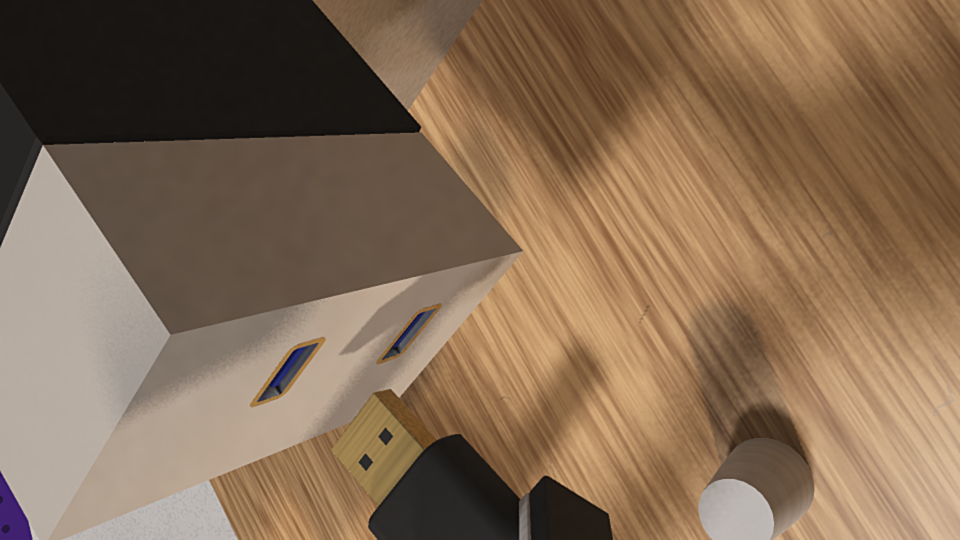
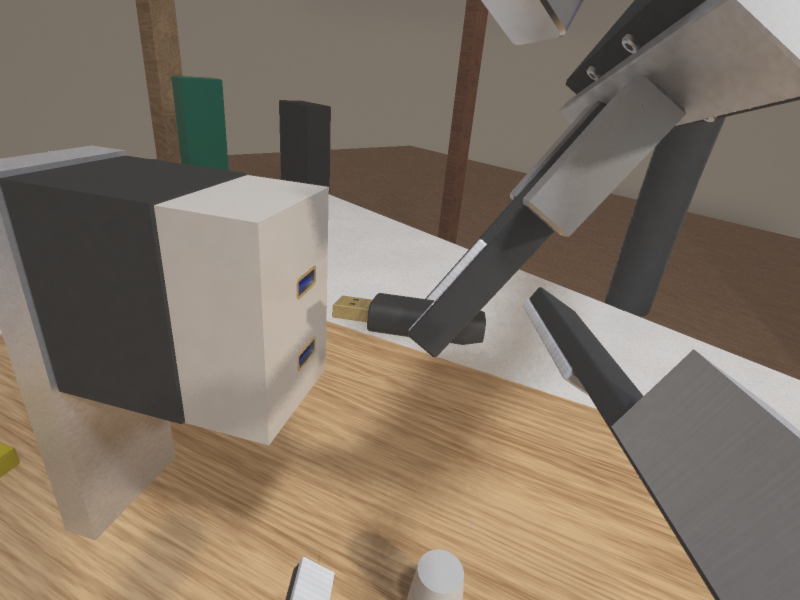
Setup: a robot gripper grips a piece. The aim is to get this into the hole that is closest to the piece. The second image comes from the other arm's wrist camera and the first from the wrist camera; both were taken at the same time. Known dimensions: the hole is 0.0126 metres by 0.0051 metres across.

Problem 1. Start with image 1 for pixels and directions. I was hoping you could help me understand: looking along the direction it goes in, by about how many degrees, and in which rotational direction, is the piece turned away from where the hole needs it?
11° clockwise
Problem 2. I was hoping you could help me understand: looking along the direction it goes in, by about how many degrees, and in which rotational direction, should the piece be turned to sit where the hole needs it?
11° counterclockwise
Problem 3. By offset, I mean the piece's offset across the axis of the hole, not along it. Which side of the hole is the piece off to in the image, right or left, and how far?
Right, 4.6 mm
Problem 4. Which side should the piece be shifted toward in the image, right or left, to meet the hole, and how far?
Left, 4.6 mm
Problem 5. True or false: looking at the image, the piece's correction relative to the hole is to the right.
False
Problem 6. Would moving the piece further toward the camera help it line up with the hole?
Yes
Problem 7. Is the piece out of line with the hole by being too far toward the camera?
No
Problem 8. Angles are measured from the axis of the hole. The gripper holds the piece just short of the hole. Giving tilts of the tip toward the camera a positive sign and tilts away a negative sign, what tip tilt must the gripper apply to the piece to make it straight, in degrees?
+5°
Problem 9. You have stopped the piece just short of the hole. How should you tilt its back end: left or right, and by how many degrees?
Left, 5°
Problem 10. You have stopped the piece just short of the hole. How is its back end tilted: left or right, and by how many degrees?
Right, 5°
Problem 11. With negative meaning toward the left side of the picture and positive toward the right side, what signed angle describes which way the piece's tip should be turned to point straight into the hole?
+5°
